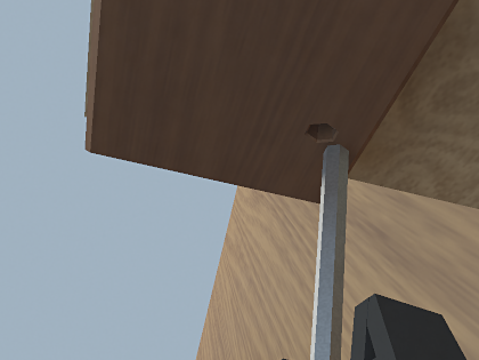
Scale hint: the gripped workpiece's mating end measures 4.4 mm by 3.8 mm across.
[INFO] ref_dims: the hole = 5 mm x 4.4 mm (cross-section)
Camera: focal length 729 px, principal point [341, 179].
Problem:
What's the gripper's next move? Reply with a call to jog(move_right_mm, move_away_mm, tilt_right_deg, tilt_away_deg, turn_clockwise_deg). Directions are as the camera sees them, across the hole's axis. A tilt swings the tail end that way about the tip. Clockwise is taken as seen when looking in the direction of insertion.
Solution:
jog(-2.7, -3.6, -1, 3, 1)
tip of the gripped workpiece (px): [336, 151]
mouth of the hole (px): [321, 133]
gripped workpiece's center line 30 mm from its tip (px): [327, 315]
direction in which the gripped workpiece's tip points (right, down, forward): [0.04, -0.80, 0.59]
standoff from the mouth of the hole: 0.7 mm
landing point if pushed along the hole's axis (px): [336, 147]
